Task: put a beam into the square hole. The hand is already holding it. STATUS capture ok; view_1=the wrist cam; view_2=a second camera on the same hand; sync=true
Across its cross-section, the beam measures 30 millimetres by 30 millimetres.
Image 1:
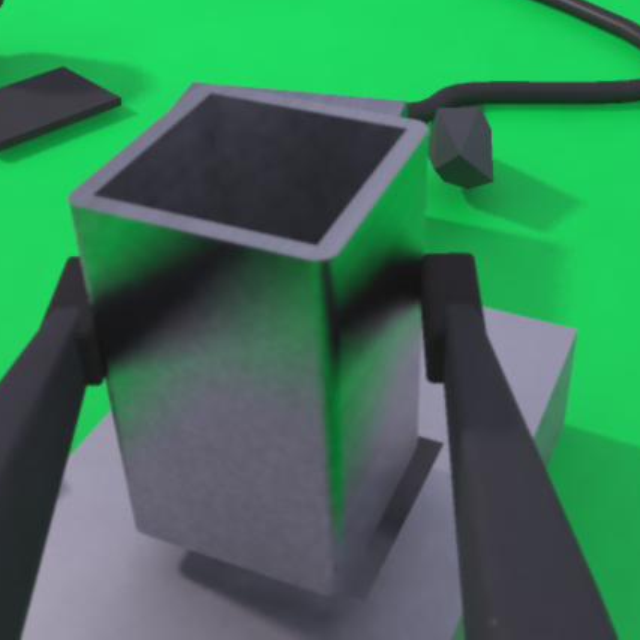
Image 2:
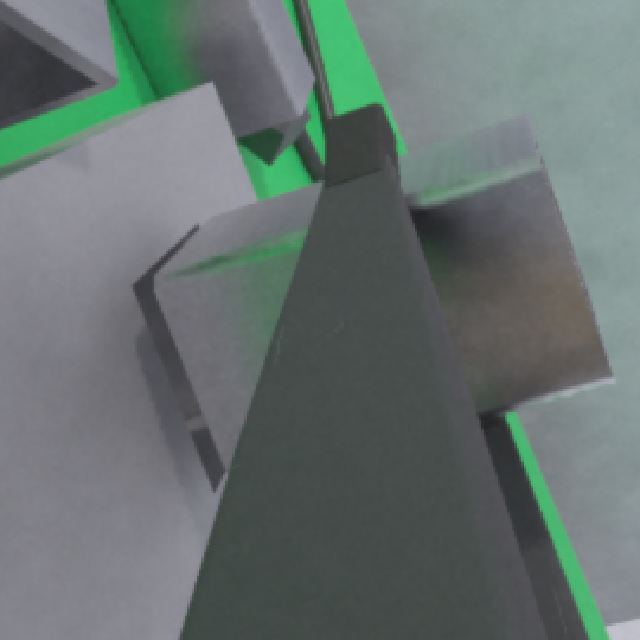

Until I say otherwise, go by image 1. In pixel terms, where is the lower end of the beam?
(281, 480)
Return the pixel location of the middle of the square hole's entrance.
(308, 484)
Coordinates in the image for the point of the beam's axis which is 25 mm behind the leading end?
(271, 339)
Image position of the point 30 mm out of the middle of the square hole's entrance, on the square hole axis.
(298, 318)
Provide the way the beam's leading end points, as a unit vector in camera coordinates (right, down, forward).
[0.01, 0.81, 0.59]
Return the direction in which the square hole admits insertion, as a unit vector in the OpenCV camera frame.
[0.01, 0.81, 0.59]
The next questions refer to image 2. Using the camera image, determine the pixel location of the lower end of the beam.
(223, 340)
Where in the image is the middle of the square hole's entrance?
(205, 345)
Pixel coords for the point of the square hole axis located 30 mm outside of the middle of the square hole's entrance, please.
(396, 286)
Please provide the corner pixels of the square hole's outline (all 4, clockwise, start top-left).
(131, 285), (198, 222), (264, 393), (214, 494)
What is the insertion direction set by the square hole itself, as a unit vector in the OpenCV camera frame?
[-0.93, 0.32, 0.18]
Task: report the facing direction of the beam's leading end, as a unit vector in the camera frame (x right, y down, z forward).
[-0.93, 0.32, 0.18]
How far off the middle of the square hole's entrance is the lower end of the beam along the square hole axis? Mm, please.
4.9 mm
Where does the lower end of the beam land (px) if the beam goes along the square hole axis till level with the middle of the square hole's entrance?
(192, 350)
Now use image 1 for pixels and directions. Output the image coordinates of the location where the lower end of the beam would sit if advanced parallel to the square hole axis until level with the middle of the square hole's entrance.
(283, 505)
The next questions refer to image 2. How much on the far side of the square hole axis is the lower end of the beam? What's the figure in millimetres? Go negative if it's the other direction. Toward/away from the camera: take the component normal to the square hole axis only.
-5.1
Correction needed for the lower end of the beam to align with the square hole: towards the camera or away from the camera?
Away
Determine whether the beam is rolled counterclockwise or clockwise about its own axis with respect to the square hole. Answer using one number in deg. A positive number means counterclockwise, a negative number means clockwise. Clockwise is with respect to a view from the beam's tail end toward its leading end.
1
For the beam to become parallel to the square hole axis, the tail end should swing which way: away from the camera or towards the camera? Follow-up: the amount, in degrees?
0 degrees
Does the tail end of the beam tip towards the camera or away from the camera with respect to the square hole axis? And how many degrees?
0 degrees
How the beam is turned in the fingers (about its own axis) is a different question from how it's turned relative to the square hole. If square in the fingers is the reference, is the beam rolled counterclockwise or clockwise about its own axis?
Clockwise
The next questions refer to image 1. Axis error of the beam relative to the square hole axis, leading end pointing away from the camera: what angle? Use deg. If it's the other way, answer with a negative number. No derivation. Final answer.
0
